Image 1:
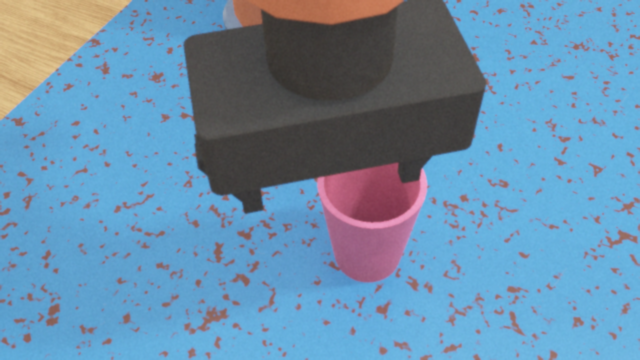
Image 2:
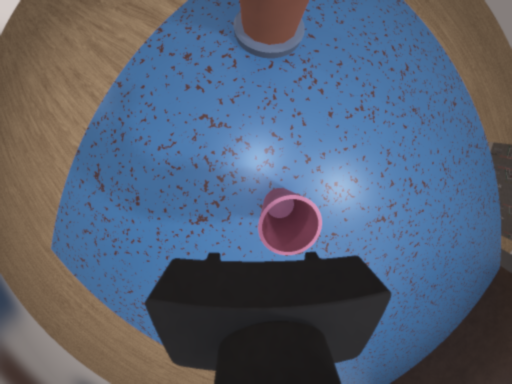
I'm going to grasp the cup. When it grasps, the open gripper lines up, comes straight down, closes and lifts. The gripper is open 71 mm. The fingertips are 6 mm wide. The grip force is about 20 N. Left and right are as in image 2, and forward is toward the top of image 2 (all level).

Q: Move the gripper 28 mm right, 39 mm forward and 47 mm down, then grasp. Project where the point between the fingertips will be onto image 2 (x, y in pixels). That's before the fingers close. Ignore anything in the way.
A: (289, 198)

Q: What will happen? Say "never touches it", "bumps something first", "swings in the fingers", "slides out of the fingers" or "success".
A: slides out of the fingers
